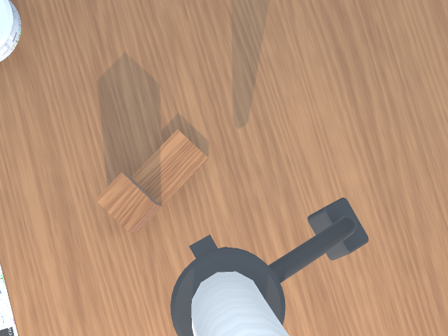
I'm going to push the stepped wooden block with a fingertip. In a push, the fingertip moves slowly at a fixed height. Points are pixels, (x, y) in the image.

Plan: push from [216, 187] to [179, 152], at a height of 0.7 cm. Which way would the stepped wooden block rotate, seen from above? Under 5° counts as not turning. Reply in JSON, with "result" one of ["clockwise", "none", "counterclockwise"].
{"result": "counterclockwise"}
